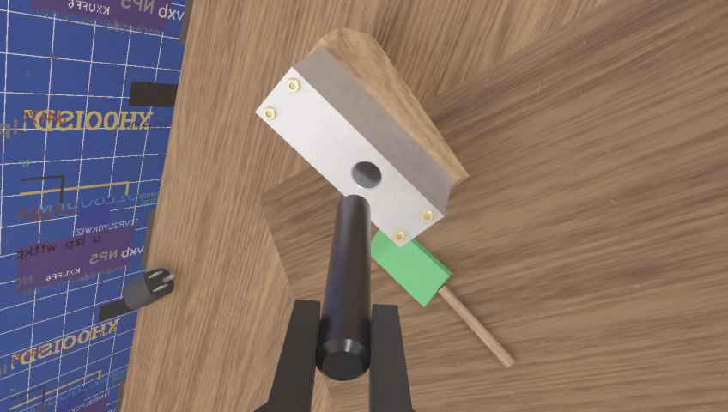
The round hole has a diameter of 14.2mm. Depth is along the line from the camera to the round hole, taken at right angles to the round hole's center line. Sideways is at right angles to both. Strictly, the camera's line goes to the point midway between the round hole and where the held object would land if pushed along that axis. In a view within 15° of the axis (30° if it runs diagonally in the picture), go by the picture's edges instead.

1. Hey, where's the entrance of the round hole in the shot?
[366, 175]
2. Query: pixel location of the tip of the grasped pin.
[353, 207]
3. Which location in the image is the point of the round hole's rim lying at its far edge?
[360, 186]
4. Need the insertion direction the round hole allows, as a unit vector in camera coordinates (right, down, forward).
[0.26, -0.51, 0.82]
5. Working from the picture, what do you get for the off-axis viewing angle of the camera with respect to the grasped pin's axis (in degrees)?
26 degrees
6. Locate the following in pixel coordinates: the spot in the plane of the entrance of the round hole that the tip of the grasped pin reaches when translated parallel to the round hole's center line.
[371, 175]
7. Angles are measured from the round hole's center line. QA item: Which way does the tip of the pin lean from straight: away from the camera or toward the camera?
The tip leans 12° away from the camera.
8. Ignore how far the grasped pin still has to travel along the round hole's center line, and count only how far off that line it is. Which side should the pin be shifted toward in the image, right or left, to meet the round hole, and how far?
Left, 2.1 mm
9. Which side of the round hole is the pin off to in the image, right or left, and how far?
Right, 2.1 mm
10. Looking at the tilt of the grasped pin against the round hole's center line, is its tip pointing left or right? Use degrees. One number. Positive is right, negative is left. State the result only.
-10
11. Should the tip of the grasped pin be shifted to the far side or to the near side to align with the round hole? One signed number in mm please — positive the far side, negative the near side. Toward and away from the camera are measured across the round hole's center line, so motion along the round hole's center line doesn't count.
1.7
